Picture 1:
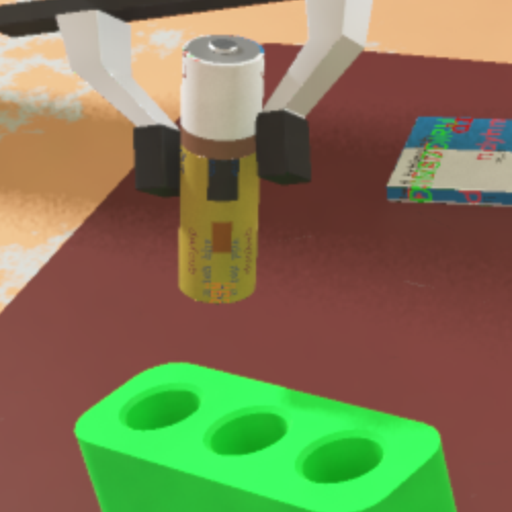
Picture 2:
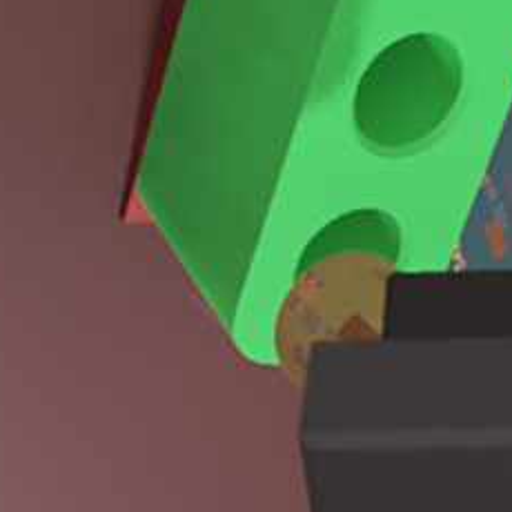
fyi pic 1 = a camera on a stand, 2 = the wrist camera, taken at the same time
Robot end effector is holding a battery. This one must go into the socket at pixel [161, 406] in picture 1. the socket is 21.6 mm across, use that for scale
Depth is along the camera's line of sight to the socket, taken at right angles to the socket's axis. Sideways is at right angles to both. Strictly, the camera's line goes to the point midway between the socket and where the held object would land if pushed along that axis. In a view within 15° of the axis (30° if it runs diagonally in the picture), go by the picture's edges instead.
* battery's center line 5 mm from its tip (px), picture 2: (357, 335)
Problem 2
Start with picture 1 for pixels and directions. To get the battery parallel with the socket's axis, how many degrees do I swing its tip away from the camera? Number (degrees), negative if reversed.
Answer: -5.4
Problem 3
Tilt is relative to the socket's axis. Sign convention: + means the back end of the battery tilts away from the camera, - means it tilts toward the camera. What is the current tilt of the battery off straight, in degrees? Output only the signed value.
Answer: -5.4
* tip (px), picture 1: (217, 285)
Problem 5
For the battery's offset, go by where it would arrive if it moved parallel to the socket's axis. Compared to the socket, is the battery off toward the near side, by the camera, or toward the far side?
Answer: Toward the far side, 5.3 mm.
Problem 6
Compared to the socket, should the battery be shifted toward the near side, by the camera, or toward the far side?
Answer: Toward the near side, 5.3 mm.
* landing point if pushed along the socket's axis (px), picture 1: (241, 372)
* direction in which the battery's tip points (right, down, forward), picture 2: [-0.50, -0.20, 0.84]
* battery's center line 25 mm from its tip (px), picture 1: (219, 204)
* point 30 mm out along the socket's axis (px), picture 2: (446, 372)
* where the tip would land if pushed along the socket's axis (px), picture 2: (258, 214)
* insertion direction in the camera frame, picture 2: [-0.56, -0.43, 0.71]
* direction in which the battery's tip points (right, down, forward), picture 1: [-0.08, 0.86, 0.51]
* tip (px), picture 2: (343, 320)
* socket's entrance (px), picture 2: (353, 265)
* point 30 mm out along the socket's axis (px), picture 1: (132, 313)
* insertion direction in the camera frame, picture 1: [0.19, 0.86, 0.48]
